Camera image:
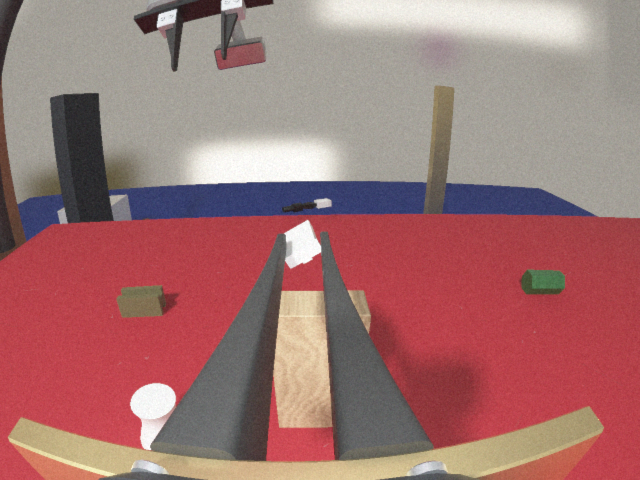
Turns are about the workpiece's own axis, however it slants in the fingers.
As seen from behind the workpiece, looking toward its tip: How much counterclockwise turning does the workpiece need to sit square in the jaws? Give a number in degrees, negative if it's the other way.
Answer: -26.2
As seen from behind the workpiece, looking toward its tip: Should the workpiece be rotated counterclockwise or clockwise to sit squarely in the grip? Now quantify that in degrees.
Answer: clockwise, 26.2°
